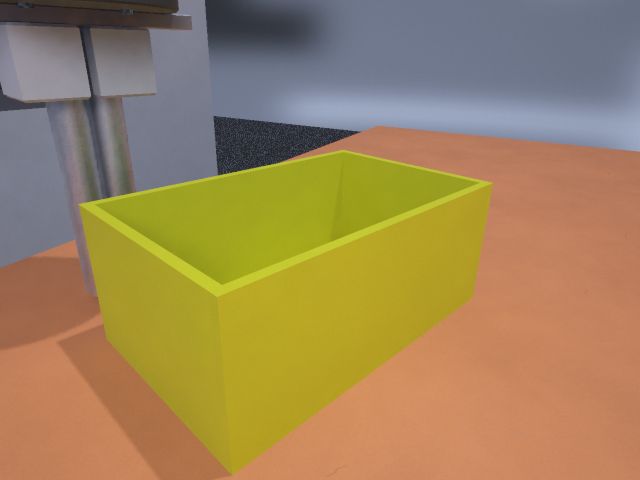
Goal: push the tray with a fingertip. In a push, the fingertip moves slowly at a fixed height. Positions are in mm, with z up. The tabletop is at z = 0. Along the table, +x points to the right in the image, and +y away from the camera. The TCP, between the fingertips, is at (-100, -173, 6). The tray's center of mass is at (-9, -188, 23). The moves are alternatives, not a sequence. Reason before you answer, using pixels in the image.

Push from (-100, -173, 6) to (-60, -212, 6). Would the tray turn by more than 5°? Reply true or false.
Center of mass: (306, 272)
Path: (118, 285) to (176, 334)
Looking along the push, its line passes 53 mm right of the center of mass.
Pushing on the right turns it counterclockwise.
Answer: true

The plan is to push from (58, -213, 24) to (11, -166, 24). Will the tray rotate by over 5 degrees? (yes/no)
Center of mass: (306, 272)
Path: (478, 302) to (348, 249)
Looking along the push, its line passes 29 mm right of the center of mass.
Pushing on the right turns it counterclockwise.
Answer: yes

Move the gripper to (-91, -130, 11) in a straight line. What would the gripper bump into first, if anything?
Path of the gripper's tip: (118, 285) to (163, 239)
Height above the table: 6 mm to 11 mm
Nothing is in the way.
Answer: Nothing

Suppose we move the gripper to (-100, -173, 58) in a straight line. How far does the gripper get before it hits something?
Path of the gripper's tip: (118, 285) to (99, 179)
Height above the table: 6 mm to 58 mm
Nothing is in the way.
Answer: All the way

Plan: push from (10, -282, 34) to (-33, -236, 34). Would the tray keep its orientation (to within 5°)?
Center of mass: (306, 272)
Path: (376, 417) to (228, 307)
Looking along the push, its line passes 50 mm left of the center of mass.
Pushing on the left turns it clockwise.
Answer: No

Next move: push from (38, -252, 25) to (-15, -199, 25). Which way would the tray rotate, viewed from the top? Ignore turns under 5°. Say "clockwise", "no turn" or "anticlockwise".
Center of mass: (306, 272)
Path: (457, 366) to (290, 278)
Looking along the push, its line passes 12 mm left of the center of mass.
Pushing on the left turns it clockwise.
Answer: clockwise

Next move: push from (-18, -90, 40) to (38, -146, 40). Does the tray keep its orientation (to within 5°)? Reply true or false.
Center of mass: (306, 272)
Path: (296, 173) to (401, 204)
Looking along the push, its line passes 63 mm left of the center of mass.
Pushing on the left turns it clockwise.
Answer: false

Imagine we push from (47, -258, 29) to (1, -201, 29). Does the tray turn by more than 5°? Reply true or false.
Center of mass: (306, 272)
Path: (495, 370) to (331, 274)
The line of the push goes through the center of mass.
That leaves almost no lever to turn it.
Answer: false
